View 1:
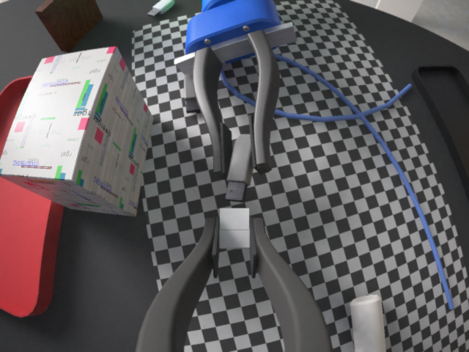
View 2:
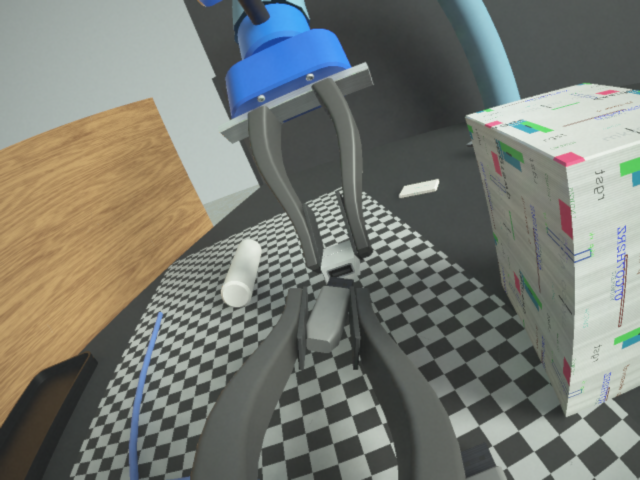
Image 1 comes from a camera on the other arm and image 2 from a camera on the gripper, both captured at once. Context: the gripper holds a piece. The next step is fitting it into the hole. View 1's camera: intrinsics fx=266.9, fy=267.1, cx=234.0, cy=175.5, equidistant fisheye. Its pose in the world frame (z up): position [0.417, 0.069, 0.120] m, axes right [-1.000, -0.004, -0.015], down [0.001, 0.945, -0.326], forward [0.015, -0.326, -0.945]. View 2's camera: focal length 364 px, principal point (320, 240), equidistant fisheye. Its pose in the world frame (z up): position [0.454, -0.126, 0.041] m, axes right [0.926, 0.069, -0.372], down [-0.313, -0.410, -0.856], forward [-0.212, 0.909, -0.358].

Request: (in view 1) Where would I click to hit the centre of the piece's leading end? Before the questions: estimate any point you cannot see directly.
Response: (234, 200)
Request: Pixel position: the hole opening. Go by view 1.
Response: (234, 209)
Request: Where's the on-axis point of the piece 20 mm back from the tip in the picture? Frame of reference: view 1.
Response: (240, 171)
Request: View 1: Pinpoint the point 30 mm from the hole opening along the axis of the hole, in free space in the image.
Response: (234, 164)
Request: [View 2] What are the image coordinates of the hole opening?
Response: (340, 271)
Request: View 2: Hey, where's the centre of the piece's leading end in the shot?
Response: (341, 281)
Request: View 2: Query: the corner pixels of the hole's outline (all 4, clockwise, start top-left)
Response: (327, 271), (350, 264), (353, 271), (331, 279)
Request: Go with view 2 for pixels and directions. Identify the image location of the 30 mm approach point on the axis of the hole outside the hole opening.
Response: (339, 304)
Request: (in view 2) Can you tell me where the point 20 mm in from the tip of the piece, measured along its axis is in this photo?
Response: (332, 305)
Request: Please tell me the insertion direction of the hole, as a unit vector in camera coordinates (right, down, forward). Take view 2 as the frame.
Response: [0.07, -0.40, 0.92]
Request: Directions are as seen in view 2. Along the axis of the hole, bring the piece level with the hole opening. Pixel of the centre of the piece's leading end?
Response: (342, 275)
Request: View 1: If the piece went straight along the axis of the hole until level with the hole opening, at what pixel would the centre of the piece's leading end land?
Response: (234, 210)
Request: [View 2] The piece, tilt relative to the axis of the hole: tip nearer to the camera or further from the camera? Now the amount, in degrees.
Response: 5° nearer
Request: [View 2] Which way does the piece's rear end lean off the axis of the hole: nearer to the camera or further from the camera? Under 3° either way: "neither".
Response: further
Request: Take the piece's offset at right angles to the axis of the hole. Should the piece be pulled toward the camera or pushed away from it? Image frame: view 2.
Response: pulled
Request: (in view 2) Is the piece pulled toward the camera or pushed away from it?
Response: pushed
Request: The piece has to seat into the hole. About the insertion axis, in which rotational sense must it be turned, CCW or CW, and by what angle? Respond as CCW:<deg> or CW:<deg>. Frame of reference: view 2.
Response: CCW:22
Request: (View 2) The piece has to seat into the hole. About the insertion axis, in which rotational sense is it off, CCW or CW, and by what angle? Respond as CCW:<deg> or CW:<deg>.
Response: CW:22
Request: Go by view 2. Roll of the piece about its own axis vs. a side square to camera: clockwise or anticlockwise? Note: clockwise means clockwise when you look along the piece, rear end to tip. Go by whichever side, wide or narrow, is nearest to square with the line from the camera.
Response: anticlockwise
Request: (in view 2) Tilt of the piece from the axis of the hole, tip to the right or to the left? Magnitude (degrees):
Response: 10° right
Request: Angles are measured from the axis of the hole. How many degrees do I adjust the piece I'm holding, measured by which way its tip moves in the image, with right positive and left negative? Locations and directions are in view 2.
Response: -10°
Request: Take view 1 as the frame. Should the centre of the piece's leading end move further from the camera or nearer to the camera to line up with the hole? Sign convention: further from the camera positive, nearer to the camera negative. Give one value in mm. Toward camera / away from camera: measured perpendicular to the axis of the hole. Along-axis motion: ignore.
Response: -2.2
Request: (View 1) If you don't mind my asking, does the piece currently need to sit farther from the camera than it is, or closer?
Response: closer
